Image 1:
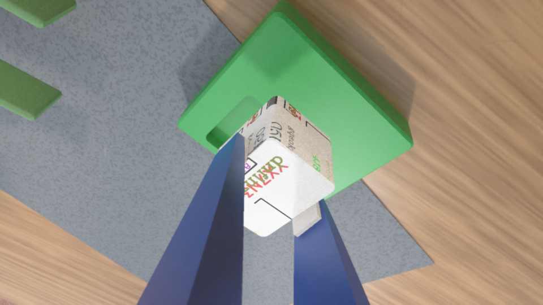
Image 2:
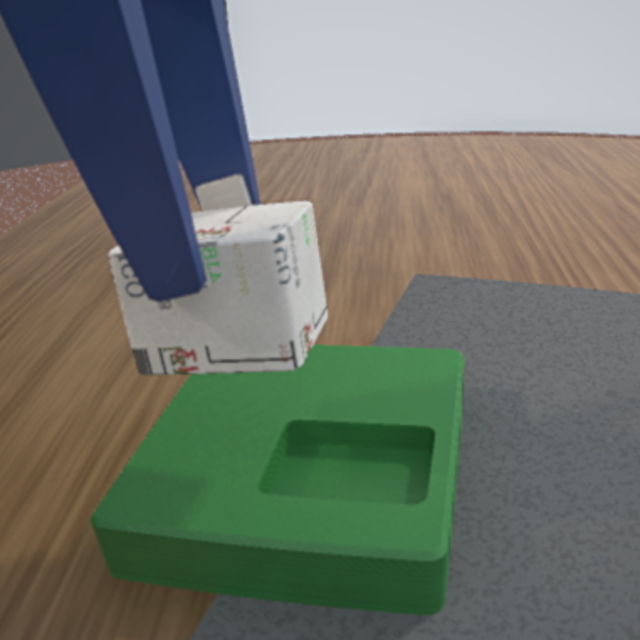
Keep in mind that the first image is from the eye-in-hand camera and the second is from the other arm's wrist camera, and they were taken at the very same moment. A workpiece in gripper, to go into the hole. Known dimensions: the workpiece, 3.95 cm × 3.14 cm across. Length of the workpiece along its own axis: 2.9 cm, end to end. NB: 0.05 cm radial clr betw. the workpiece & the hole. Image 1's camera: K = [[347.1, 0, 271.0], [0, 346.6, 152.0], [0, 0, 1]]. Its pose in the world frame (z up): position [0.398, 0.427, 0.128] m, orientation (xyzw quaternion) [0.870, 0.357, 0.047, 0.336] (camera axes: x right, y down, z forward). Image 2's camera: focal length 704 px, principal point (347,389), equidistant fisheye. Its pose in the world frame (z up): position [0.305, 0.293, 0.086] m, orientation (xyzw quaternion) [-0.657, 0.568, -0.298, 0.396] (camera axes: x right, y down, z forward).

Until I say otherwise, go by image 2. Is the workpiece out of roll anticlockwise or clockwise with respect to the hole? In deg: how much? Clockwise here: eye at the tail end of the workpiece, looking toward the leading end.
0°

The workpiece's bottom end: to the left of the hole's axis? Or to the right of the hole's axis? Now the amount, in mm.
Left, 24.4 mm

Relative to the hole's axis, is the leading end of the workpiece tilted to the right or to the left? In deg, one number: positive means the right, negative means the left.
+3

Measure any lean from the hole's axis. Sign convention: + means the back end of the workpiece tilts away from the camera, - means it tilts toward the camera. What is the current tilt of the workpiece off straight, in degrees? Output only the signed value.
+3

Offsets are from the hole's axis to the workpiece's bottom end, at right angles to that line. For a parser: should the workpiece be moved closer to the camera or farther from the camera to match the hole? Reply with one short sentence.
It should be moved closer to the camera.
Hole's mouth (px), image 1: (248,135)
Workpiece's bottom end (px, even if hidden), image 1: (273,145)
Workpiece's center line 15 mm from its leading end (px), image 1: (269,168)
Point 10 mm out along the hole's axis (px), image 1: (244,147)
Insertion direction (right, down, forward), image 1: [0.16, -0.62, 0.77]
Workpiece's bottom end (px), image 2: (235,343)
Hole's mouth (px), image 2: (350,458)
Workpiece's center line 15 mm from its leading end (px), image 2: (223,284)
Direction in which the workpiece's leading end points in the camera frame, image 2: [0.12, 0.88, 0.46]
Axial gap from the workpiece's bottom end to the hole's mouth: 30.5 mm
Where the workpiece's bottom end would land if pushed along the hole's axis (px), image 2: (251,449)
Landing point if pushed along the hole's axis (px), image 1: (282,108)

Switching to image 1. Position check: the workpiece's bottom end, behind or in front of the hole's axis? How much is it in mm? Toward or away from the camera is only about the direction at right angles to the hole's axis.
In front, 22.8 mm
